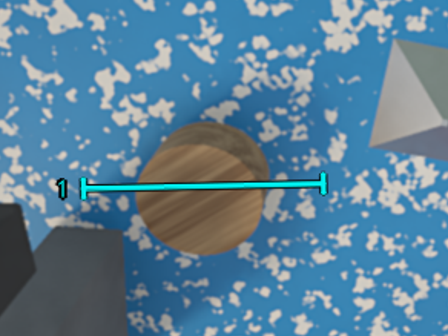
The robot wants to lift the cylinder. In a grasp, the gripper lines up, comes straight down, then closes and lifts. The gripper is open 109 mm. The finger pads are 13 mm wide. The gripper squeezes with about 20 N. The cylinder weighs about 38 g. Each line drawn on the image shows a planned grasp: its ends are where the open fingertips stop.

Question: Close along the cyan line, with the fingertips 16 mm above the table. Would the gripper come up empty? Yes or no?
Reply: No
